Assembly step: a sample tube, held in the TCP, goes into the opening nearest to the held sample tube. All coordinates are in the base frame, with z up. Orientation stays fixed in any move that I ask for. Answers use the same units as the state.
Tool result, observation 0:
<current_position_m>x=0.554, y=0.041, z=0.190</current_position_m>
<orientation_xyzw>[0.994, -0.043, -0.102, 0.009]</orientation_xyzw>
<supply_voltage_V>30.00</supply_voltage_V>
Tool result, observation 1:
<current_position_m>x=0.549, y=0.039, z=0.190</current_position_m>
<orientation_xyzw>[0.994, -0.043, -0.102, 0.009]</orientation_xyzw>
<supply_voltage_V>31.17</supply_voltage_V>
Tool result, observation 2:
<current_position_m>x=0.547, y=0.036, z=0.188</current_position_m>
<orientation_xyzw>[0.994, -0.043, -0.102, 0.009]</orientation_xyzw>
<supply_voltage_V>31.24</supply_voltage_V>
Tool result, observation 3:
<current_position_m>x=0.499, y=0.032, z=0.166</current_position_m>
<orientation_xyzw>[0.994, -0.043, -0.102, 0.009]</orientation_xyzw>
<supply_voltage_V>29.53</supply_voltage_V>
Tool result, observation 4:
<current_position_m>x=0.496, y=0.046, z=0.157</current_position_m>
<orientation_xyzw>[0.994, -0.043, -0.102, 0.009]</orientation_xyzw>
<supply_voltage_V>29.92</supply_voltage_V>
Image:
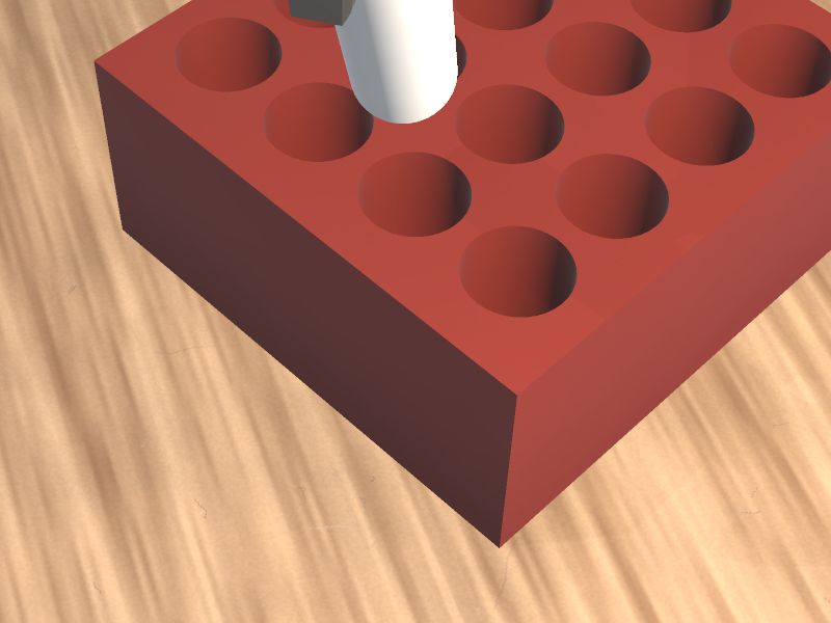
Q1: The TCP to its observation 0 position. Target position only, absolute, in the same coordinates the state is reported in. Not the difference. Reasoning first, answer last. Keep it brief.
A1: Now at x=0.496, y=0.046, z=0.157
Move by x=0.058, y=-0.005, z=0.033
x: 0.496 + 0.058 = 0.554
y: 0.046 - 0.005 = 0.041
z: 0.157 + 0.033 = 0.190
Final answer: x=0.554, y=0.041, z=0.190
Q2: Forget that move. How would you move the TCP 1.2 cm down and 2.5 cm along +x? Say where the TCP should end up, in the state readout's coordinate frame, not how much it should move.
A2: x=0.521, y=0.046, z=0.145
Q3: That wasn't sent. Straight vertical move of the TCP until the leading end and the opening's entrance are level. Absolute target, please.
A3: x=0.496, y=0.046, z=0.124
